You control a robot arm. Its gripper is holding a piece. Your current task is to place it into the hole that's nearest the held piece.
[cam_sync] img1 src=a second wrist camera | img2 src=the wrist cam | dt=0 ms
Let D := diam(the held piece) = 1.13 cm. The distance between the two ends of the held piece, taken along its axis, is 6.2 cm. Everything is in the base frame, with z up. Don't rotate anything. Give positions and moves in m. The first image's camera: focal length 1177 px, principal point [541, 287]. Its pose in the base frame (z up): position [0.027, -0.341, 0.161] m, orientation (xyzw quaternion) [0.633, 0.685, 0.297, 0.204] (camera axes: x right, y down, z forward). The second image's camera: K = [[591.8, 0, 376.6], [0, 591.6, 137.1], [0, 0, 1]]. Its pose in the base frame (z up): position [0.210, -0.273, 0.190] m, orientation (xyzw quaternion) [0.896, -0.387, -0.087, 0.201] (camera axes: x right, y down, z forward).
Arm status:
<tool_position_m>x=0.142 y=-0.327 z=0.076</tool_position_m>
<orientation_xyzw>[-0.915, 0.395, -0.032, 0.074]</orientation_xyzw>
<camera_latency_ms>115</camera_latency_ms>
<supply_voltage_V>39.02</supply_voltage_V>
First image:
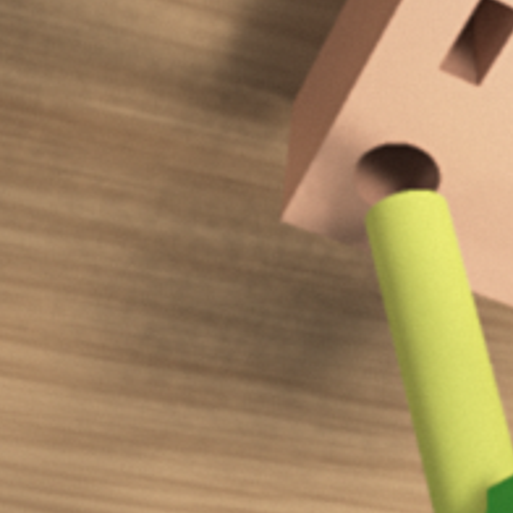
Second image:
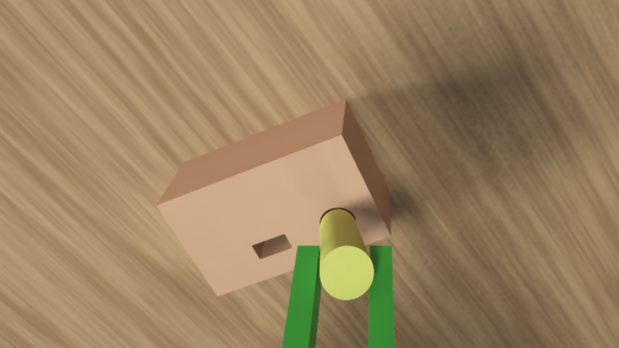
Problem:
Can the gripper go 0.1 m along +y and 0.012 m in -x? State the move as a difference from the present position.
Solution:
x=-0.012 y=0.100 z=0.000
